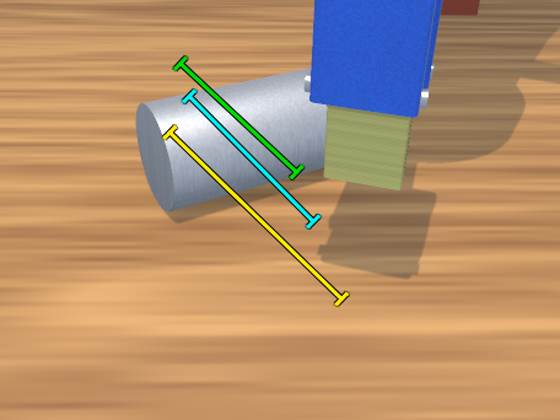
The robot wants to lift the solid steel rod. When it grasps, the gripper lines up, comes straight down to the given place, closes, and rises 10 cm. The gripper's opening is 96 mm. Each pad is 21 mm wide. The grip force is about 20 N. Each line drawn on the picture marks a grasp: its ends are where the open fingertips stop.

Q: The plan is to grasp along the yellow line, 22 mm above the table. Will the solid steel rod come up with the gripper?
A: No
